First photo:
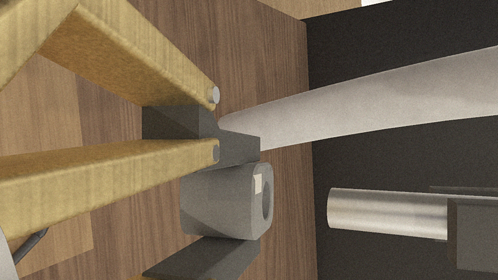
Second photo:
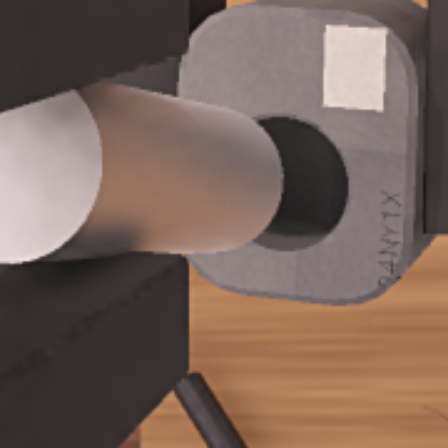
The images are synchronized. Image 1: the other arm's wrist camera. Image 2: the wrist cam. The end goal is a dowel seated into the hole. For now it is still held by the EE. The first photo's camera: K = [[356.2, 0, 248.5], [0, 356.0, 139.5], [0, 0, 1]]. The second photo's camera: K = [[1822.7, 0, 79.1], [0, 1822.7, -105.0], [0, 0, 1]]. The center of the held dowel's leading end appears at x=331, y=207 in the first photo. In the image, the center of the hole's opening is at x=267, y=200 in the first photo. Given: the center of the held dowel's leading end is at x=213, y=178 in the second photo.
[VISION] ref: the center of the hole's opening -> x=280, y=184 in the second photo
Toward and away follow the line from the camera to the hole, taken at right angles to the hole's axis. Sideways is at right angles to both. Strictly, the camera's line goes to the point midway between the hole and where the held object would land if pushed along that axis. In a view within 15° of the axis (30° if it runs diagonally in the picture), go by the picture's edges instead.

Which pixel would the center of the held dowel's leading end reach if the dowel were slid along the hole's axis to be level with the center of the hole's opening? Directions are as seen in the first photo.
x=264, y=203
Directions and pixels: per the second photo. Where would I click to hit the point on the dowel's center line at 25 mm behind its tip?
x=131, y=172
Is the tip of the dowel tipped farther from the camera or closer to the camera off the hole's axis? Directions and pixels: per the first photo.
farther
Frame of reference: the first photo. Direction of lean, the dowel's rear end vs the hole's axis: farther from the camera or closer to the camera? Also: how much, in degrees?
10 deg closer
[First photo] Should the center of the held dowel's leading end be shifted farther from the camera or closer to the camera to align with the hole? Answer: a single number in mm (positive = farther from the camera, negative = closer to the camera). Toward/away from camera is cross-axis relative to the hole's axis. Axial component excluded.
4.2
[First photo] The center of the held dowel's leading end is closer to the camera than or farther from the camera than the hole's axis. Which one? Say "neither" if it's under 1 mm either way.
closer
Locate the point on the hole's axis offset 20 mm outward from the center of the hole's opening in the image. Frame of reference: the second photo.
x=230, y=217
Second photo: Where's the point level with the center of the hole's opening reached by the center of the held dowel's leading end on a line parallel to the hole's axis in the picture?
x=275, y=143
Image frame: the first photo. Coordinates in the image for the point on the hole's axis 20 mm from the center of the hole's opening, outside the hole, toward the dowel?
x=320, y=203
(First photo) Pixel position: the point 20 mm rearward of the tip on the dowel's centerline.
x=393, y=212
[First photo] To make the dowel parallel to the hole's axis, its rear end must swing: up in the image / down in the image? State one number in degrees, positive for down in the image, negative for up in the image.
-2
